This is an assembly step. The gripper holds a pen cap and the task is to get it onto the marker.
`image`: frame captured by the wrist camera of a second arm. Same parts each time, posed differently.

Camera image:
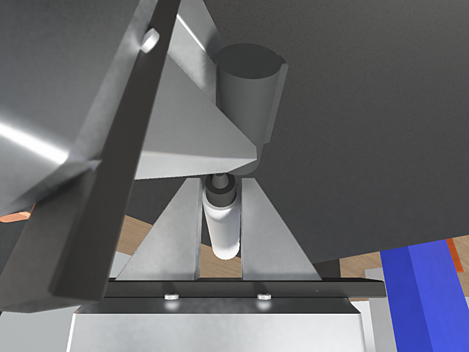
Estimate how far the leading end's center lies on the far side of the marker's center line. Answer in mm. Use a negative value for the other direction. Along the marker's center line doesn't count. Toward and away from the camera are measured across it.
6.5
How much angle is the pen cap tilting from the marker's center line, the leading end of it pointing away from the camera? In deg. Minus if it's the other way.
-2
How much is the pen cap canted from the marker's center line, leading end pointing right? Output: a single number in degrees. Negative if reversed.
-4
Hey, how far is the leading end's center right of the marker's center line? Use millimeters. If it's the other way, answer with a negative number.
7.7
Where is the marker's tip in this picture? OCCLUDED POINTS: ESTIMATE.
[219, 172]
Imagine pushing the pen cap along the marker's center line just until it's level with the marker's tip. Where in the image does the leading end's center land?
[237, 158]
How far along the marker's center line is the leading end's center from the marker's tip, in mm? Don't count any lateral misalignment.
0.8 mm

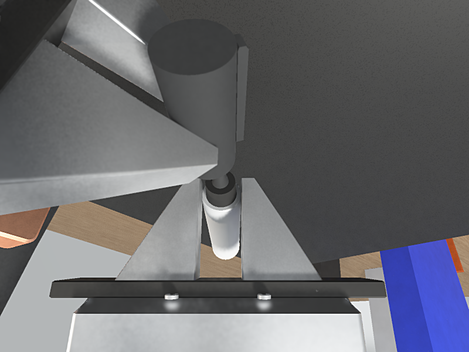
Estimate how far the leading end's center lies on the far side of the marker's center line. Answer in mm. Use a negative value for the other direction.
-2.5
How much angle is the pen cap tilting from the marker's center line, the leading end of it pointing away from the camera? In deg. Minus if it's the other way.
5
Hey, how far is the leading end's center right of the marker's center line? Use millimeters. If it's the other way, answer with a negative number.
-3.2
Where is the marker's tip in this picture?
[219, 172]
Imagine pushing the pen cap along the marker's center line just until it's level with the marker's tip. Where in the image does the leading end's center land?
[212, 178]
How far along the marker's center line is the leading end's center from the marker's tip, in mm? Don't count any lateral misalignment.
13.6 mm

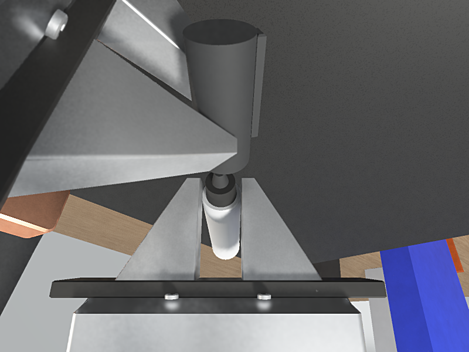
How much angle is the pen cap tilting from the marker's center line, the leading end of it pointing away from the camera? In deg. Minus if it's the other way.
-9
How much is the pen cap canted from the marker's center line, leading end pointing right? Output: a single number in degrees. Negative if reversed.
-1
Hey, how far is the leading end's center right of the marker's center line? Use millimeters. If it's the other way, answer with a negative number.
2.4
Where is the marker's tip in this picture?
[219, 172]
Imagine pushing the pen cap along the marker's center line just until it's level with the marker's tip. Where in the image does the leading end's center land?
[225, 172]
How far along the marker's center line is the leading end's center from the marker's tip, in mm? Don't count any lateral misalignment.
10.1 mm

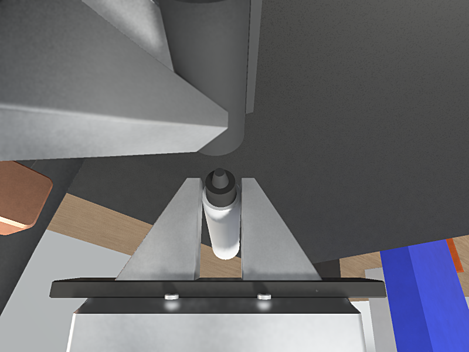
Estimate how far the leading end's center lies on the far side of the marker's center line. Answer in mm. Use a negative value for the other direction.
0.0
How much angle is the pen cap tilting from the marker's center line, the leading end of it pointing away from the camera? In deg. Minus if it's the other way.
0
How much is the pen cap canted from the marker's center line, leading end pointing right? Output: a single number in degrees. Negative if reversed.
0
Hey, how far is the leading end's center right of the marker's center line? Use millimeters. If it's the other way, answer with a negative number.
0.0
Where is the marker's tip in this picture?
[219, 172]
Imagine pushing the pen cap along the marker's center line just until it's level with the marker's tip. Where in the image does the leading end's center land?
[219, 172]
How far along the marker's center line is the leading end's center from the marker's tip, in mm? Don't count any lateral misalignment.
22.2 mm

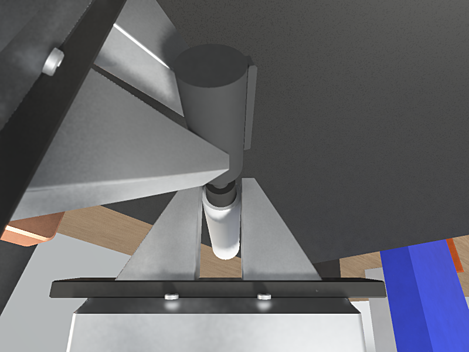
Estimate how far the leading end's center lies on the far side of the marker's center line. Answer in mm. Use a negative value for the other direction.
0.0
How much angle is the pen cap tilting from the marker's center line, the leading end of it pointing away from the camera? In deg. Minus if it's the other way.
0
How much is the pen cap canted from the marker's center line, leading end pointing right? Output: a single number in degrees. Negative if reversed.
0
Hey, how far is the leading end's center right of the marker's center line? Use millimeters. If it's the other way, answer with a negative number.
0.0
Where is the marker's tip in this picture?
[219, 172]
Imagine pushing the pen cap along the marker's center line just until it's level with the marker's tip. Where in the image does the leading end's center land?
[219, 172]
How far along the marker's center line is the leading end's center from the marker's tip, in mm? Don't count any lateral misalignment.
4.9 mm

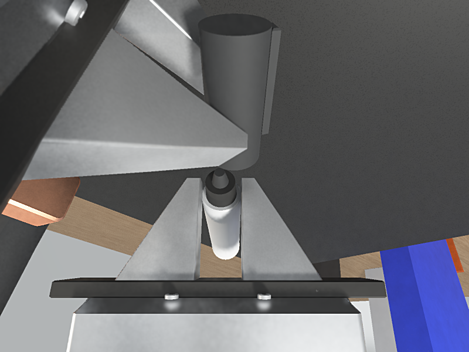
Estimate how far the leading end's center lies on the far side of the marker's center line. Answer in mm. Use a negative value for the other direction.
0.5
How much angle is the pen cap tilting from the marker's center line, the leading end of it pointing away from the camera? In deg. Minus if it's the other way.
-10
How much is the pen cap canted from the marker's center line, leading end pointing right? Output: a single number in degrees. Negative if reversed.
-1
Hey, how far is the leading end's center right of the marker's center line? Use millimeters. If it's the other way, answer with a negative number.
6.0
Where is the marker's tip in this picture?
[219, 172]
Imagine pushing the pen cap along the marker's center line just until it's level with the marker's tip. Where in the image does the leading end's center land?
[234, 170]
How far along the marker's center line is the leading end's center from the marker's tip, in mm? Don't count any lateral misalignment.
11.1 mm

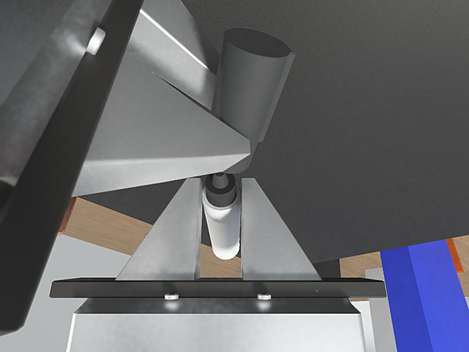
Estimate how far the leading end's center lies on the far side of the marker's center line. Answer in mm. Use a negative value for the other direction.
2.5
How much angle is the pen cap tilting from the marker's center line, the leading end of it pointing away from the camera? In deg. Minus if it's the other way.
-9
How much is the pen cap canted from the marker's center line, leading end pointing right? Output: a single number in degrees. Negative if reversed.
-13
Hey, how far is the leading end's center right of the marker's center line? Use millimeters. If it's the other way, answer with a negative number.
3.5
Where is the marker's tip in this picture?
[219, 172]
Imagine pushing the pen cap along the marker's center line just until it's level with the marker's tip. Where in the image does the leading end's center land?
[227, 166]
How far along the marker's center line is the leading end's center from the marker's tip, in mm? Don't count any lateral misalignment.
6.7 mm

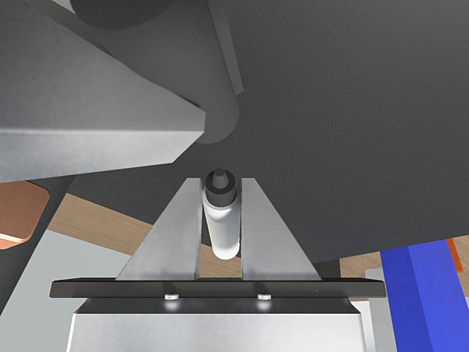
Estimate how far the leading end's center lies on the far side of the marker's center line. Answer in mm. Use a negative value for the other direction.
-0.9
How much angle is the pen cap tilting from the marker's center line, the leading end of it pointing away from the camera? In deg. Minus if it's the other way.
19
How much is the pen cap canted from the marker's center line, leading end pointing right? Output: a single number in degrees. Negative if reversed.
12
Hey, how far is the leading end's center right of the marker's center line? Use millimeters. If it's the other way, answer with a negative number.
-1.8
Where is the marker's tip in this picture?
[219, 172]
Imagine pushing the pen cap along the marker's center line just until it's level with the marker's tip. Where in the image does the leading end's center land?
[215, 174]
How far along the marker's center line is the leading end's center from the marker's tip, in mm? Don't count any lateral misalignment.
32.0 mm
